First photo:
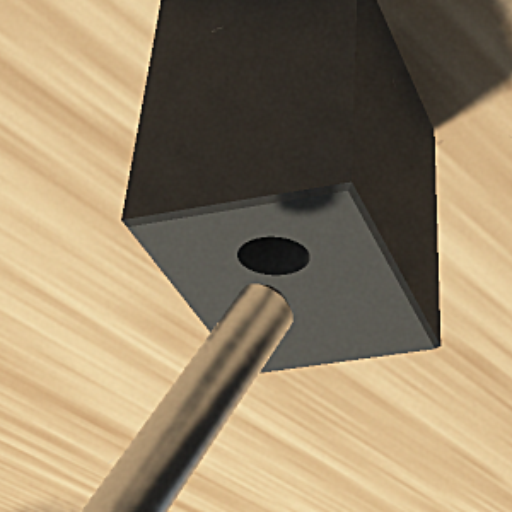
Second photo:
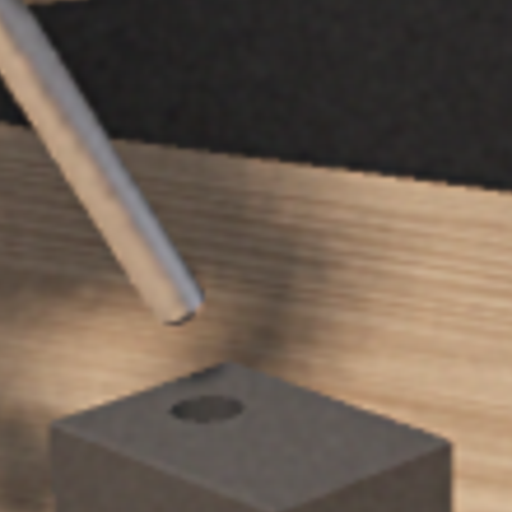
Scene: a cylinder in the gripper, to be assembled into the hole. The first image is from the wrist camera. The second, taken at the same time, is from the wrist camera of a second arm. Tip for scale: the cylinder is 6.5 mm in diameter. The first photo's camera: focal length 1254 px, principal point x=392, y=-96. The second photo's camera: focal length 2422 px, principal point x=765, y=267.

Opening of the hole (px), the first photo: x=273, y=256
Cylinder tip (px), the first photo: x=271, y=299
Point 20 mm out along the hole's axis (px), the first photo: x=260, y=425
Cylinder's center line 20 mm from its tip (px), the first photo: x=168, y=448
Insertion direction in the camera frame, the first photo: [0.00, -0.69, 0.73]
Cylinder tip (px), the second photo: x=186, y=316
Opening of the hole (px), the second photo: x=207, y=409
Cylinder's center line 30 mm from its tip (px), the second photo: x=53, y=102
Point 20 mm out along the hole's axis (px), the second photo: x=200, y=249
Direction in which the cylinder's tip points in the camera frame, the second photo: [0.43, 0.83, 0.36]
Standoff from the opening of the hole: 9 mm
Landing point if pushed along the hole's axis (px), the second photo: x=189, y=389
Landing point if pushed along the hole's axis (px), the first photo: x=277, y=223
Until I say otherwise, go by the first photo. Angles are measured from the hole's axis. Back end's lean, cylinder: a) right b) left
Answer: b
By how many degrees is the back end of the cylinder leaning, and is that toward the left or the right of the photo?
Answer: 26°, toward the left.
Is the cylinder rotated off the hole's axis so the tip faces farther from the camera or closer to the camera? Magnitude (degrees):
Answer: Farther, 10°
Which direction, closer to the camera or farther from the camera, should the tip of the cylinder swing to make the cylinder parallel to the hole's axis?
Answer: Closer
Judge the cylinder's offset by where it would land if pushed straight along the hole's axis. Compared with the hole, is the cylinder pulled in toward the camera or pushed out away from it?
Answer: Pulled in
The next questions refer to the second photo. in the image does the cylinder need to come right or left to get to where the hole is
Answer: right
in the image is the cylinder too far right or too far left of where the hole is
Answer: too far left
